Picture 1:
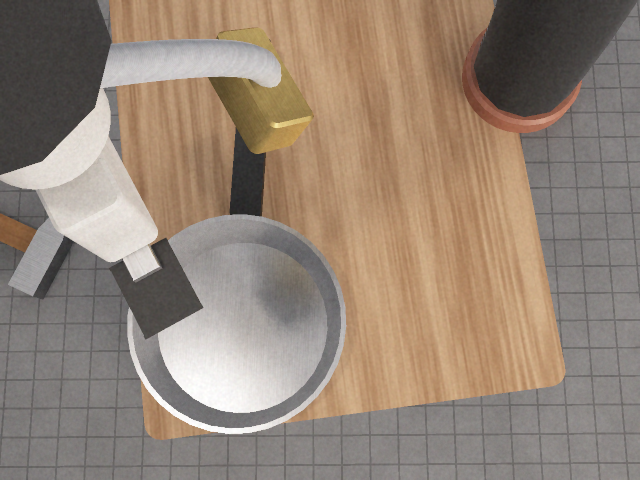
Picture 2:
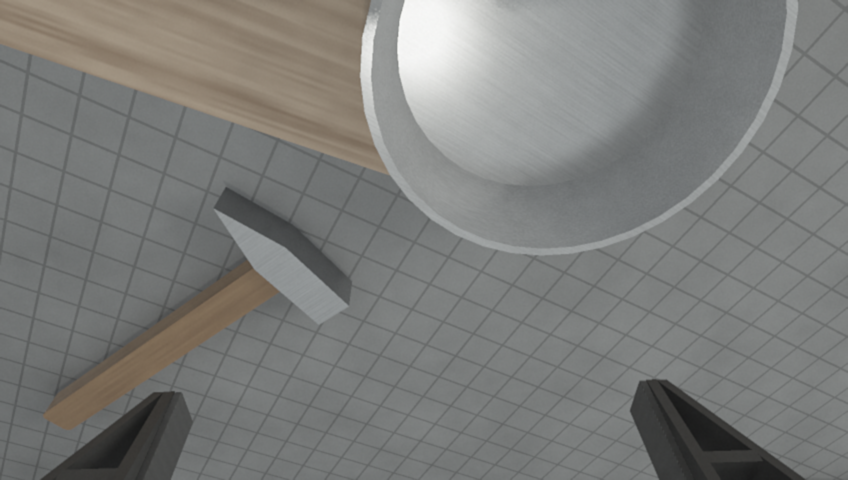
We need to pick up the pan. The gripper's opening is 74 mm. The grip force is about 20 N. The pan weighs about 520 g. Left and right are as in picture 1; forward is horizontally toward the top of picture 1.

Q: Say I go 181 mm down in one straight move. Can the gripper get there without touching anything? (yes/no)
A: no
